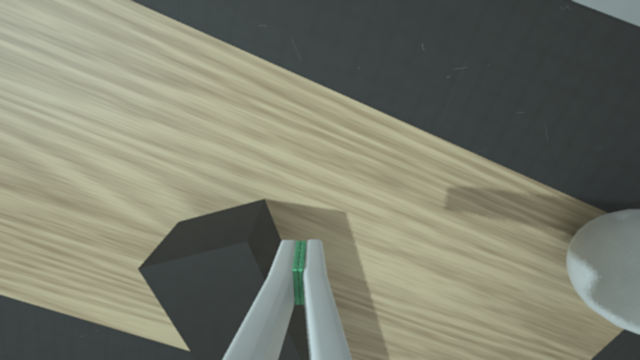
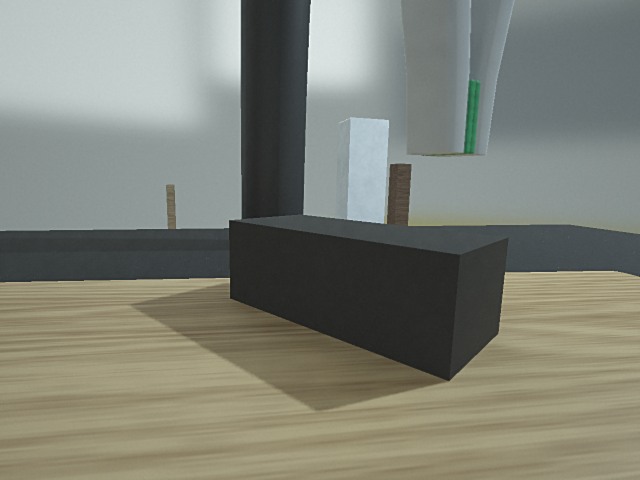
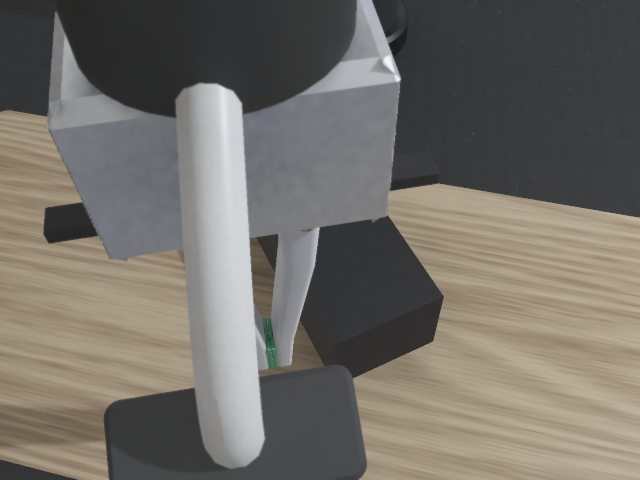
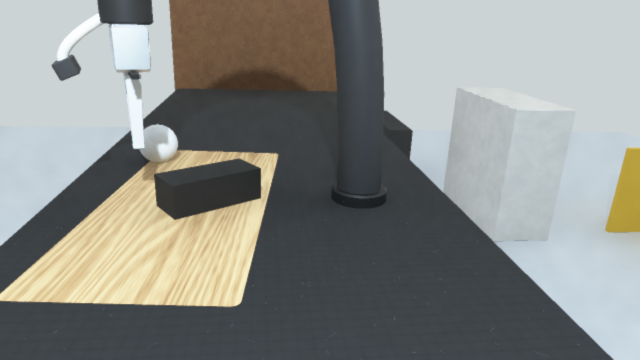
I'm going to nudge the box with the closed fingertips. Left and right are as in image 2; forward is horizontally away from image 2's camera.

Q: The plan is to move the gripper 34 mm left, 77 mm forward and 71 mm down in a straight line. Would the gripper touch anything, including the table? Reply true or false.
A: true
